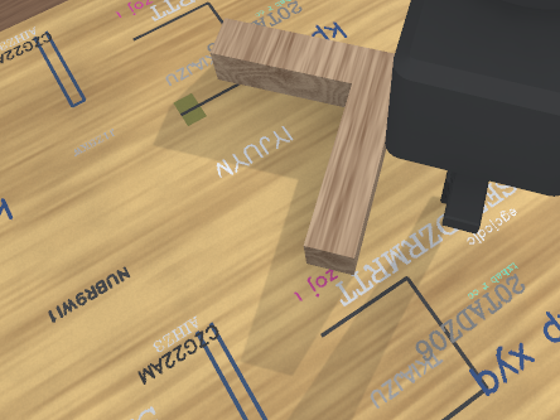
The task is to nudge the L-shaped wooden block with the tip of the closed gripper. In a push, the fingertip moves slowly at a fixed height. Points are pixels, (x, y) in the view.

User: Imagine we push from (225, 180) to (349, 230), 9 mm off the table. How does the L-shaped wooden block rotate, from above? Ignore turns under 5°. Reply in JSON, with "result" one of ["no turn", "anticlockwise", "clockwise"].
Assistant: {"result": "anticlockwise"}
